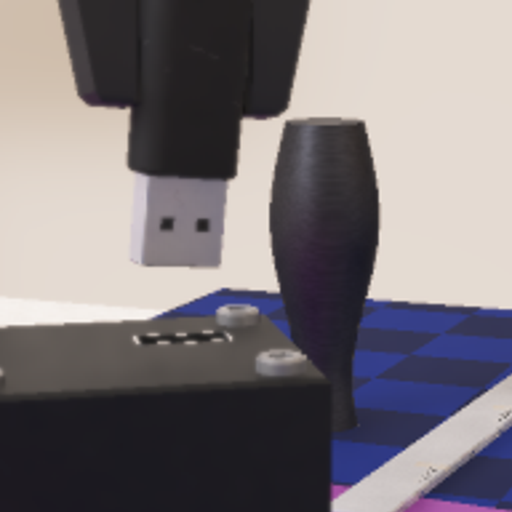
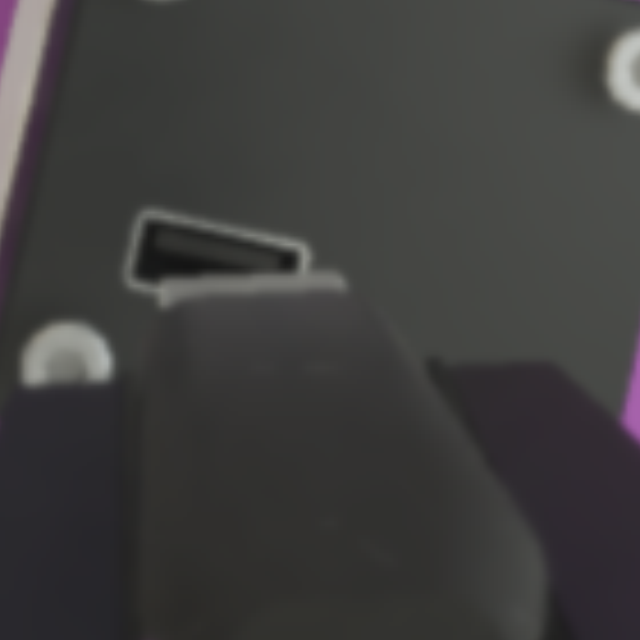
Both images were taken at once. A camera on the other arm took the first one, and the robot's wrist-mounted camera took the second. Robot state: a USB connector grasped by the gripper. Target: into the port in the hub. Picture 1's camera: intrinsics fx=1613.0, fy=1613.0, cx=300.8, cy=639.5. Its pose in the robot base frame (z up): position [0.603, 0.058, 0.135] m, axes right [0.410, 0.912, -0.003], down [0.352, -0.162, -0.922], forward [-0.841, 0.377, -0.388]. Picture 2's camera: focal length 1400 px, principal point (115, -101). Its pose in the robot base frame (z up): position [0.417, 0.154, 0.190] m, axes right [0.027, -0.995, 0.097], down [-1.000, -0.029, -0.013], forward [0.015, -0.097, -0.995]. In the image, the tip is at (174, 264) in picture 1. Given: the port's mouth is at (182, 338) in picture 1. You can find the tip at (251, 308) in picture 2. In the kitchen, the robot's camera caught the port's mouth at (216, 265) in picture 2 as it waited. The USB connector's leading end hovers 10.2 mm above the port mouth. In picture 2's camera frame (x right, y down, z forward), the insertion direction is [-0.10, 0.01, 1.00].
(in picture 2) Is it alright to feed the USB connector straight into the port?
No. Swing the USB connector's tail end 7° right, pivoting on its tip. Twist it 16° clockwise, as seen from its tail end. Move the USB connector 0.7 mm left. Then guide it straight in.
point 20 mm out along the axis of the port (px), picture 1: (177, 191)
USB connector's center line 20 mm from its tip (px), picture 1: (186, 112)
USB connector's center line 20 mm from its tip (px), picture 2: (282, 403)
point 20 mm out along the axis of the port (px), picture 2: (272, 346)
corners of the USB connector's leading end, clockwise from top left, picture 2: (162, 278), (338, 270), (342, 337), (165, 345)
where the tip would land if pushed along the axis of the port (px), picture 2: (225, 270)
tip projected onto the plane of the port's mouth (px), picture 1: (177, 338)
